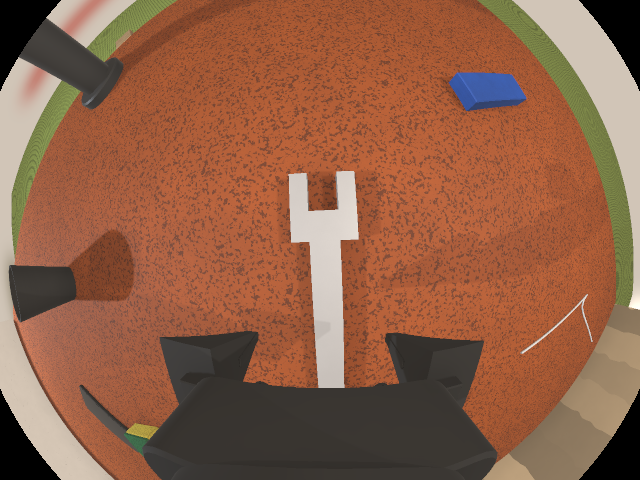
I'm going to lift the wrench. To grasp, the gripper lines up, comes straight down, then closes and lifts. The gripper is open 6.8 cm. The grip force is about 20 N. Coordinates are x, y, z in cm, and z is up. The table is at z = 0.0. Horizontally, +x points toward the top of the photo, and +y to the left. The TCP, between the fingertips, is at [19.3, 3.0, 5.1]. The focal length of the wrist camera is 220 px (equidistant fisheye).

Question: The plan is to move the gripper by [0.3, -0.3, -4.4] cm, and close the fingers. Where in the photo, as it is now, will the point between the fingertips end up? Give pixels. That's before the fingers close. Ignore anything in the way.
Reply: [326, 308]

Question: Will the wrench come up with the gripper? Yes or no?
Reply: Yes

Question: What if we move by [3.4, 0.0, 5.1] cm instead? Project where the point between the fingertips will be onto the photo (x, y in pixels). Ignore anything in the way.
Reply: [320, 309]

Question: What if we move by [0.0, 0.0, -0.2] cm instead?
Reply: [321, 337]

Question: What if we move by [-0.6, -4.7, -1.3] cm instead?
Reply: [399, 334]

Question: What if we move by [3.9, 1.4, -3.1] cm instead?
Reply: [300, 259]

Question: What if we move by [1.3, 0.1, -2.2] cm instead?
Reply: [320, 303]

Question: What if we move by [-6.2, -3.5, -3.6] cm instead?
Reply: [366, 385]

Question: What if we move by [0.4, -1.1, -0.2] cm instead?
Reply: [342, 331]
